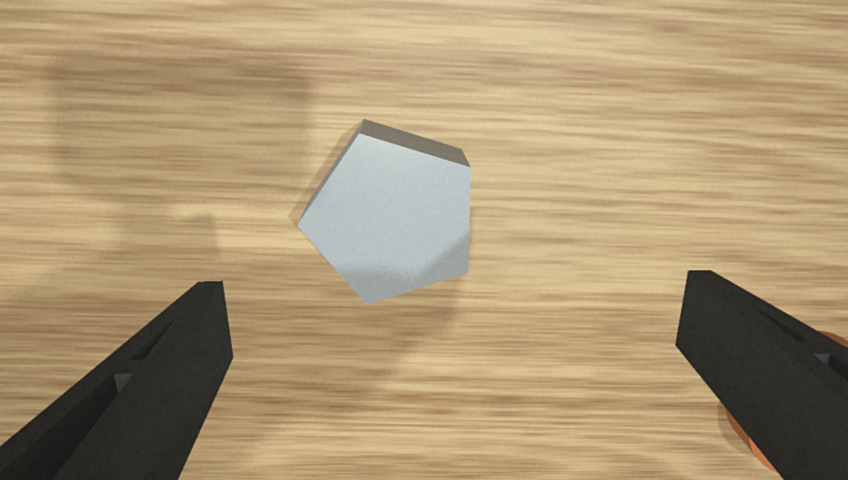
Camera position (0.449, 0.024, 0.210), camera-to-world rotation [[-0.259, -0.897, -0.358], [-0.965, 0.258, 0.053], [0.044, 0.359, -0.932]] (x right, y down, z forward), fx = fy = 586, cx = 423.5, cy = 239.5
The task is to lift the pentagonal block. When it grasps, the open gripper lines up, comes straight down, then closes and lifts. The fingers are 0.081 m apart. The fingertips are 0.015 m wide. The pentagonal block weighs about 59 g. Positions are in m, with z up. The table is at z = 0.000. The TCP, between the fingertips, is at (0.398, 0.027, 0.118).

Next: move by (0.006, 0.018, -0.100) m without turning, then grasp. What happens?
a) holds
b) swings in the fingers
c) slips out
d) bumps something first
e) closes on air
a
